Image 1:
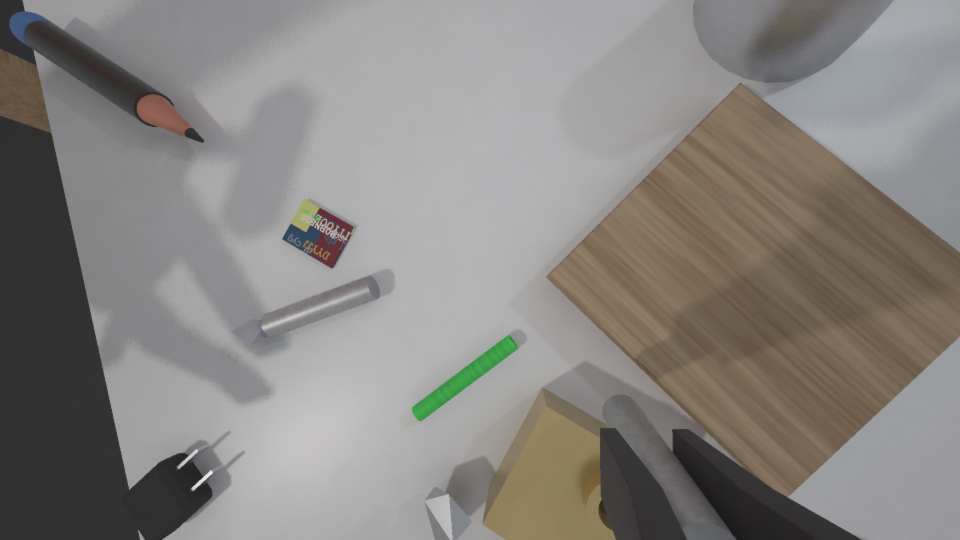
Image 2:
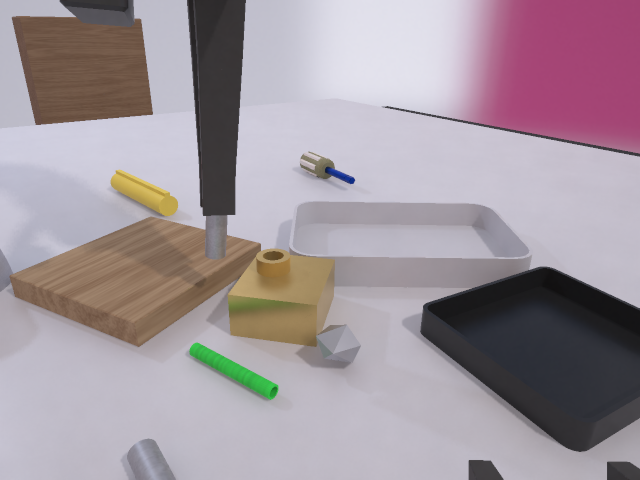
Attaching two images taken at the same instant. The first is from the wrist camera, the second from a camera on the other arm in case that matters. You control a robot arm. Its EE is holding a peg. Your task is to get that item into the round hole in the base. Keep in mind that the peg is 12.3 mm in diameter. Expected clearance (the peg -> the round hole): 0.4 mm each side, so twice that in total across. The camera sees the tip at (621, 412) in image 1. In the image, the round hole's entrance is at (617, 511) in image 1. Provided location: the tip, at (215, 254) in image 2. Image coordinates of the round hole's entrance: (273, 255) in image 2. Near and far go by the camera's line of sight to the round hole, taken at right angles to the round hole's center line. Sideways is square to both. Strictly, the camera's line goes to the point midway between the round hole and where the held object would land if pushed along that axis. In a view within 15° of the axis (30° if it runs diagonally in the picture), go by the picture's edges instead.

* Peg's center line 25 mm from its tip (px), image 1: (645, 454)
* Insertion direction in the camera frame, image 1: [0.12, 0.07, 0.99]
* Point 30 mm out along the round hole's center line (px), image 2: (271, 210)
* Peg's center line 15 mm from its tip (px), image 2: (216, 231)
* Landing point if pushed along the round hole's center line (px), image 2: (215, 261)
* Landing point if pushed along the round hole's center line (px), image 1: (617, 408)
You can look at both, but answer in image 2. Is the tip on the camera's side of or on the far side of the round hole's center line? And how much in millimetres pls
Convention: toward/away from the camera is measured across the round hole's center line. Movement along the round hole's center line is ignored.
3.9 mm to the camera's side
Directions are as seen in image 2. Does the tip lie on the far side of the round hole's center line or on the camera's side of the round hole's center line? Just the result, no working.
Camera's side
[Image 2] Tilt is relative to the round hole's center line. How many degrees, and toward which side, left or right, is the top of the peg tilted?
6 degrees, right
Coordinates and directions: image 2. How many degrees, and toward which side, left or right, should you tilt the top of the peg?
6 degrees, left
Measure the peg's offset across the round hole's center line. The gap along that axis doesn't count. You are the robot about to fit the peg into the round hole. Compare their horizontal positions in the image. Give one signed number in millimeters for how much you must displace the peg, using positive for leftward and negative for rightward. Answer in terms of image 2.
-34.6 mm
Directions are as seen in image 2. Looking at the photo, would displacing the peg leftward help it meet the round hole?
No
